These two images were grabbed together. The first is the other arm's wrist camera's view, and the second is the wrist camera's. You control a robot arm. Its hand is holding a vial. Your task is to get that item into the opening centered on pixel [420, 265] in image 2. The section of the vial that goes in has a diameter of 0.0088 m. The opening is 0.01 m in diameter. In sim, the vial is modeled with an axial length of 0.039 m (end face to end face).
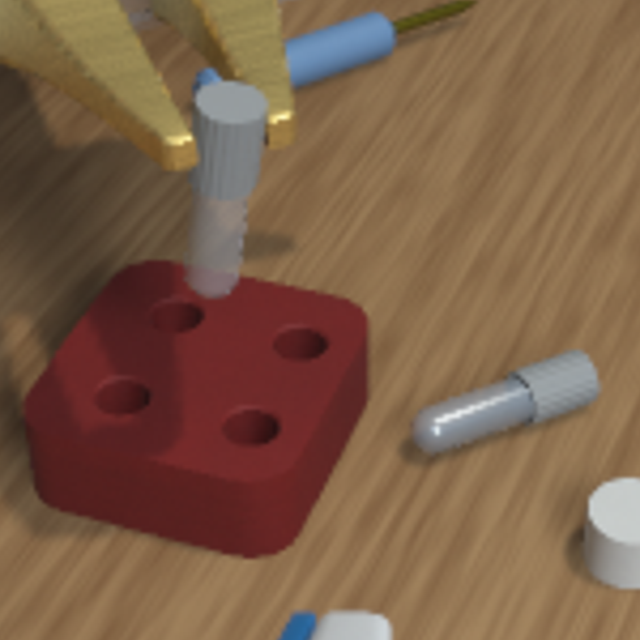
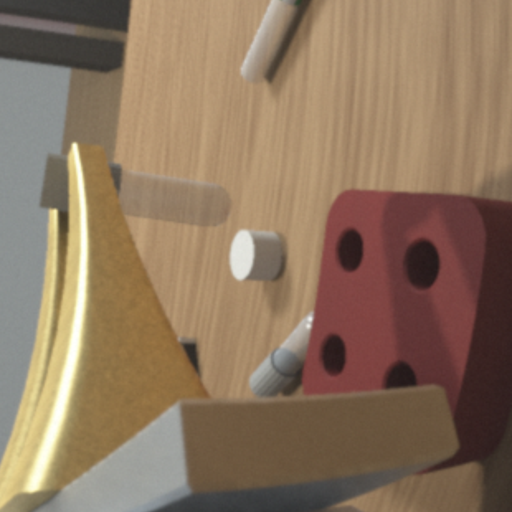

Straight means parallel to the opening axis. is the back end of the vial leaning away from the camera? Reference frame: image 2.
yes
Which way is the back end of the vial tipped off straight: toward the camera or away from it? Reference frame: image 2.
The back end is tipped away from the camera.
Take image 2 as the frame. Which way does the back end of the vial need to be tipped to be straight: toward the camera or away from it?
The back end needs to be tipped toward the camera.
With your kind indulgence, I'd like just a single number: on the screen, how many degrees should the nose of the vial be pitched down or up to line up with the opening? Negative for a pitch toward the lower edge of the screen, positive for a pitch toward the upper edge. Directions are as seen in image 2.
+3°
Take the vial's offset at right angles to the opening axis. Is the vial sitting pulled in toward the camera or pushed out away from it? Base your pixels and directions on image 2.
Pushed out away from the camera, 21.5 mm.
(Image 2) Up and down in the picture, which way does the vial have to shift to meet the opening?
Down
